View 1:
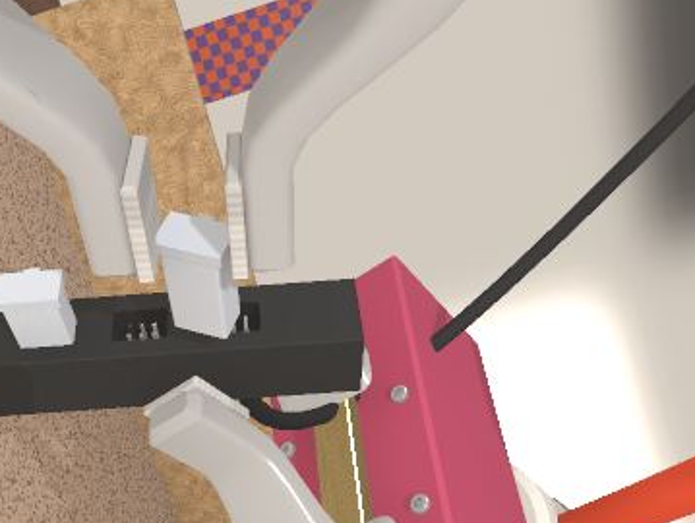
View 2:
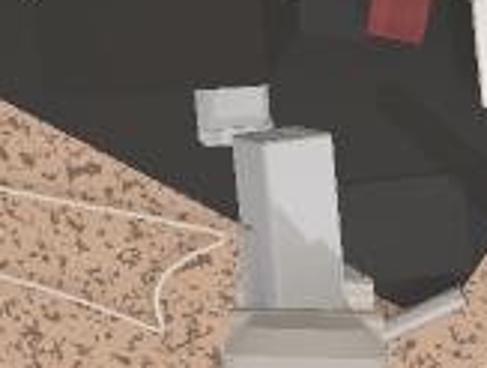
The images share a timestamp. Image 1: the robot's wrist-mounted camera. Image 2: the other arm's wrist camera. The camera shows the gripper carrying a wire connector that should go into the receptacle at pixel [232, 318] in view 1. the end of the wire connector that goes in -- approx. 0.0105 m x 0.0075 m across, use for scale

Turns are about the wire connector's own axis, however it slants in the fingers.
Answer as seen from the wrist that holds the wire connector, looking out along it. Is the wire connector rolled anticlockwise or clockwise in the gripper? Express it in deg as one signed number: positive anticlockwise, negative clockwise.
-20
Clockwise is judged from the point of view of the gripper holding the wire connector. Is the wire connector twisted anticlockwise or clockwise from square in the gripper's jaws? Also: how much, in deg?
Clockwise, 20°
